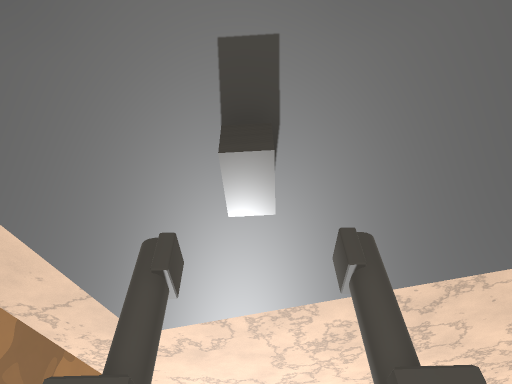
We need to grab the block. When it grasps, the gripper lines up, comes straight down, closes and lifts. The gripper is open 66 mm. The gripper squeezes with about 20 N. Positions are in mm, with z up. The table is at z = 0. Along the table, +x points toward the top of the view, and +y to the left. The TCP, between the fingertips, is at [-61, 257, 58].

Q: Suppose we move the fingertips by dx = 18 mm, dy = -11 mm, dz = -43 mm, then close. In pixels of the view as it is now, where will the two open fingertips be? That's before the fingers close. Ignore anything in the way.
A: [211, 153] and [346, 149]

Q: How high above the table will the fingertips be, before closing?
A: 15 mm

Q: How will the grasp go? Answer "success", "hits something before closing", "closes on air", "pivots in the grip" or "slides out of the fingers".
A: success

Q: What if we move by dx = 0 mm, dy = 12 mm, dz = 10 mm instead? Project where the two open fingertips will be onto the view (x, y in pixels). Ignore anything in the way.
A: [146, 267] and [309, 262]

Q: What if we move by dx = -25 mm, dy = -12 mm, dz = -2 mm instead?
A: [215, 277] and [351, 273]

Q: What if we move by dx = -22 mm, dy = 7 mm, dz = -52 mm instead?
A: [188, 200] and [300, 197]

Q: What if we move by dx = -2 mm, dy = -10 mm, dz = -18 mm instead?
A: [208, 220] and [348, 216]
